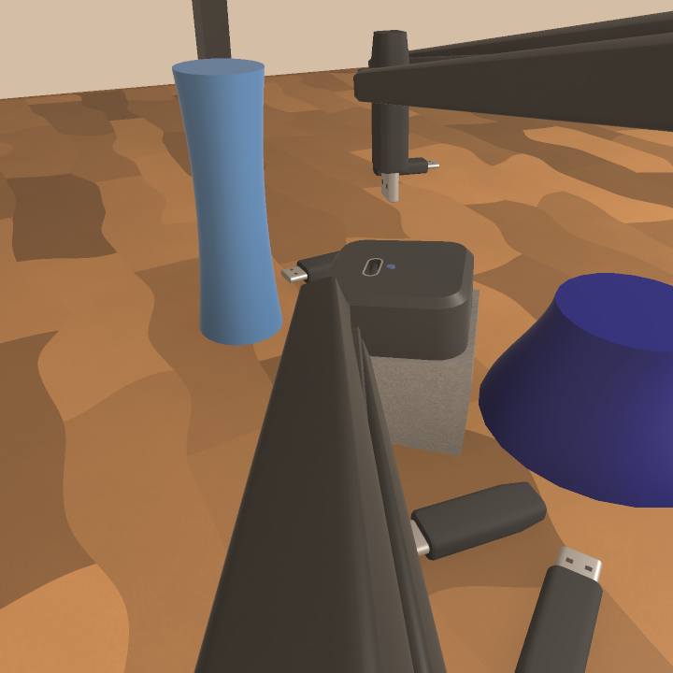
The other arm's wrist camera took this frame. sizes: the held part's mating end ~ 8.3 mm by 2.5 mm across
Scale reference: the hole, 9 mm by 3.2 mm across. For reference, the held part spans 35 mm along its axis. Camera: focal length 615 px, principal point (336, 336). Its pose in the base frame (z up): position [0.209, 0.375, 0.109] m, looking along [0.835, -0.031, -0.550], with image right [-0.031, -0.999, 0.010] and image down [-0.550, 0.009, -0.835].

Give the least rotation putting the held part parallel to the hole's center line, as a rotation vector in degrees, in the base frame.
[-2, -2, 0]
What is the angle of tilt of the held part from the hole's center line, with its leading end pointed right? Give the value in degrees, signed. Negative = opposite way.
-2
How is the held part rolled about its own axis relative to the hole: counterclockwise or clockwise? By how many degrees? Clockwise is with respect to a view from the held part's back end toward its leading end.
25° counterclockwise
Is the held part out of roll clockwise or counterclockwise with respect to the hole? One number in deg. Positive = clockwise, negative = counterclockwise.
-25
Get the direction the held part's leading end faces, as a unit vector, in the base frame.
[-0.06, -0.05, -1.00]
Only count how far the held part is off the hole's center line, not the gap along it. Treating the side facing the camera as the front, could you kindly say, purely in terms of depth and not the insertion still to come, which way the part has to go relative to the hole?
Toward the front
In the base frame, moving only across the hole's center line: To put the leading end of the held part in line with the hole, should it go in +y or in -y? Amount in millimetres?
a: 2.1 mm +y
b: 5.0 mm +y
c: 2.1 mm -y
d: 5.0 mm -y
b
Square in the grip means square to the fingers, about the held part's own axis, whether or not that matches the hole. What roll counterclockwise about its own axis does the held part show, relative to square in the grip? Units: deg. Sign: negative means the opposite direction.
25
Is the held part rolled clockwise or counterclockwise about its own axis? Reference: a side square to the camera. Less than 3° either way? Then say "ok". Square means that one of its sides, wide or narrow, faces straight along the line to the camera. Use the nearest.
Counterclockwise
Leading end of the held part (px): (389, 197)
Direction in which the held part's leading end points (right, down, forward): [0.04, 0.86, 0.50]
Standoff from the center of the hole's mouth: 16.0 mm
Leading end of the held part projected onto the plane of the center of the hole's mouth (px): (392, 259)
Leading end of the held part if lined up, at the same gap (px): (369, 204)
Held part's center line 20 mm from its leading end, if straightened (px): (386, 108)
